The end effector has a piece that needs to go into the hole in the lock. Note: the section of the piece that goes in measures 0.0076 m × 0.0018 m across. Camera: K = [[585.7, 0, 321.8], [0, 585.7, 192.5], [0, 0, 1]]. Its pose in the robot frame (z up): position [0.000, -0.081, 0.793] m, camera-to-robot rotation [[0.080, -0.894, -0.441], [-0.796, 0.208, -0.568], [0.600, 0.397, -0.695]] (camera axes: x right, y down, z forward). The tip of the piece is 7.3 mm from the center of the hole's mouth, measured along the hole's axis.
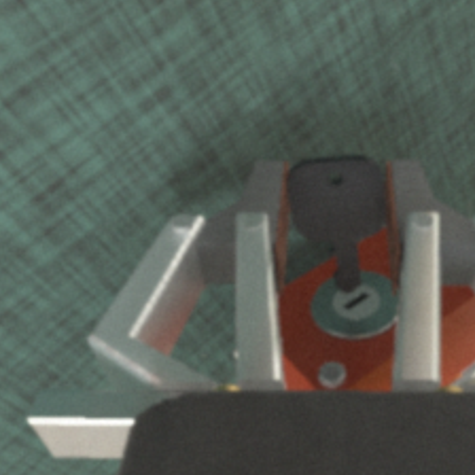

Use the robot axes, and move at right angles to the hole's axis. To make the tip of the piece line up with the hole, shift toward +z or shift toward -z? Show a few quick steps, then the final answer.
Move to the right ≈ 2.0 mm, along [0.20, -0.80, 0.57]
Move away from the viewer ≈ 3.0 mm, along [0.14, -0.55, -0.82]
z: 2.0 × 0.57 + 3.0 × -0.82 = -1.3 mm
Answer: -z
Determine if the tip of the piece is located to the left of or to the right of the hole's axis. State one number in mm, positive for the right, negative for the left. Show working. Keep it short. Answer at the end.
Tip at (348, 290), hole at (356, 301)
Gap along the axis ≈ 7.3 mm
Pushed straight in, it lands at (350, 309)
Its miss has a component of 6.8 px to the left
Scale that way ≈ 3.48 px/mm
Offset = 6.8 / 3.48 = 2.0 mm
Answer: -2.0
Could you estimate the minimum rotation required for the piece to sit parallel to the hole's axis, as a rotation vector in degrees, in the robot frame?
[0, 0, 0]
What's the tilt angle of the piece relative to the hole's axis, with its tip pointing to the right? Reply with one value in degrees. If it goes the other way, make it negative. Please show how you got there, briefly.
Tip at (348, 290)
30 mm back along its center line: (337, 203)
If it were straight, that would be at (337, 203)
The difference has a component of 0.0 px to the left
At about 4.01 px/mm, that's 0.0 / 4.01 = 0.0 mm
Its back end leans asin(0.0 / 30) = 0° that way
Answer: 0
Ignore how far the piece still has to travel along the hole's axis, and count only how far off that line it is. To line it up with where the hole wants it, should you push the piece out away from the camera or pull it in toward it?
Push out
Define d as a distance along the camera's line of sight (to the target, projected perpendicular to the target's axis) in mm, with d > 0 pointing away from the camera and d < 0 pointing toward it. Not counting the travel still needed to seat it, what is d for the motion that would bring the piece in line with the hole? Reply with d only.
3.0
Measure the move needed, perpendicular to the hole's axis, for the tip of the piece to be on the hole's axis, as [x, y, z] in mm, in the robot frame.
[0.8, -3.2, -1.3]
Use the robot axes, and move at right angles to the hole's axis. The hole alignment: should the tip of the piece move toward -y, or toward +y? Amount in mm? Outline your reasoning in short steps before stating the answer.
Move to the right ≈ 2.0 mm, along [0.20, -0.80, 0.57]
Move away from the viewer ≈ 3.0 mm, along [0.14, -0.55, -0.82]
y: 2.0 × -0.8 + 3.0 × -0.55 = -3.2 mm
Answer: 3.2 mm -y
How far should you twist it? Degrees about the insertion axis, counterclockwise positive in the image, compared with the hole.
+39
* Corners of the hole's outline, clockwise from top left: (342, 306), (364, 292), (370, 296), (348, 310)
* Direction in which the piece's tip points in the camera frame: [0.11, 0.82, 0.56]
